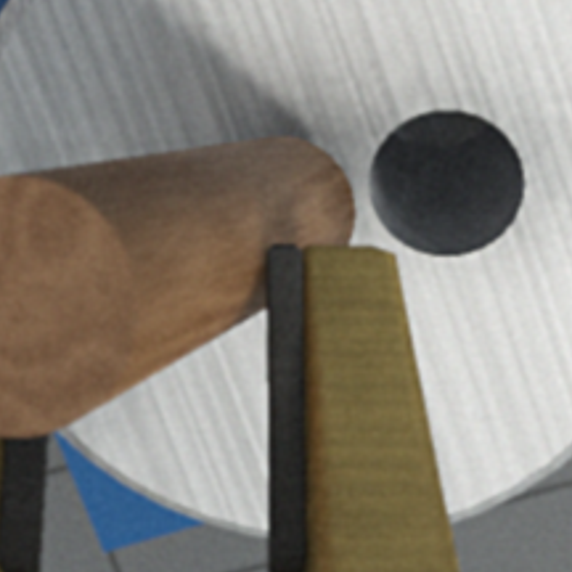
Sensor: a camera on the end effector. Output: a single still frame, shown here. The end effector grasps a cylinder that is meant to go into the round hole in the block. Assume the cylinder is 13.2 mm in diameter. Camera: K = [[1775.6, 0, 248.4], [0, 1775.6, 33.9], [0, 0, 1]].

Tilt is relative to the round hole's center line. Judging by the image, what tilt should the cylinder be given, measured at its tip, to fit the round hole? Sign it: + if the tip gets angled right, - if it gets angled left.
-8.9°
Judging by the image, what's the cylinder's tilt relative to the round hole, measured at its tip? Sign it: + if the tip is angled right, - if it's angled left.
8.9°
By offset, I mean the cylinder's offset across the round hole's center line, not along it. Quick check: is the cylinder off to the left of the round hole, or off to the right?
It's off to the left.
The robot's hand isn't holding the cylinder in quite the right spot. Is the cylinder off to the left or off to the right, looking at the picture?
It's off to the left.
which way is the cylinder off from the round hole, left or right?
left
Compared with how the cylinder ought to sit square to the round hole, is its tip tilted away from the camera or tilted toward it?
Away from the camera
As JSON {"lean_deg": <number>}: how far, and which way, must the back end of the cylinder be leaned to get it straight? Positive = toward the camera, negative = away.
{"lean_deg": -15.2}
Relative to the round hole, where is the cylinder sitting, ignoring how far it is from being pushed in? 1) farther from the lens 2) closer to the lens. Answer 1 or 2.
1
